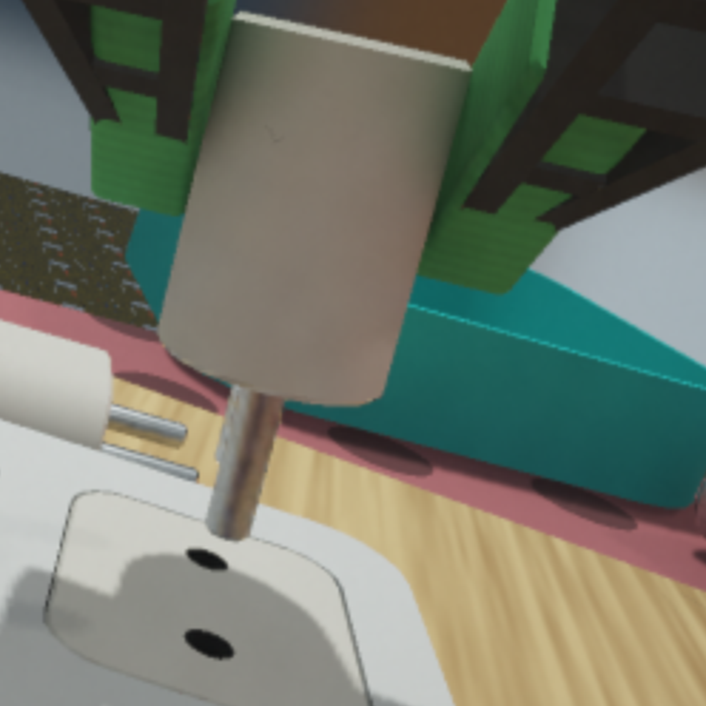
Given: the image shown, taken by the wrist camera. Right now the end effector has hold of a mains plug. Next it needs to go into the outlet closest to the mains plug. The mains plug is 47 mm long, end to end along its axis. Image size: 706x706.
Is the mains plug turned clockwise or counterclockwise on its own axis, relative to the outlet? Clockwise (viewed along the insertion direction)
clockwise
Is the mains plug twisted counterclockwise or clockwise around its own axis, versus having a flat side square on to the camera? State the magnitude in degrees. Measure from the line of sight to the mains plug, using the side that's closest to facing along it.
counterclockwise, 3°
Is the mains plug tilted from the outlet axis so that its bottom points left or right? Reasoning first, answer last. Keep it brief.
Bottom at [229, 496]
30 mm back along its center line: [303, 211]
If it were straight, that would be at [328, 218]
The difference has a component of 25.8 px left
At about 10.5 px/mm, that's 25.8 / 10.5 = 2.5 mm
Its upper end leans asin(2.5 / 30) = 5° that way, so its bottom points right
Answer: right
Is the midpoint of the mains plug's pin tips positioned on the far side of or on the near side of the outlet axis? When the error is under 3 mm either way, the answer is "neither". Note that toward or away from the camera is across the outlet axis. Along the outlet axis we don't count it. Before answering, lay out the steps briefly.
Bottom at [229, 496], outlet at [208, 598]
Gap along the axis ≈ 11.0 mm
Pushed straight in, it lands at [196, 592]
Its miss has a component of 1.5 px to the far side
Scale that way ≈ 4.12 px/mm
Offset = 1.5 / 4.12 = 0.4 mm
Answer: neither
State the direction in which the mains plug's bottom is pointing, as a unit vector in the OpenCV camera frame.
[-0.21, 0.96, 0.20]
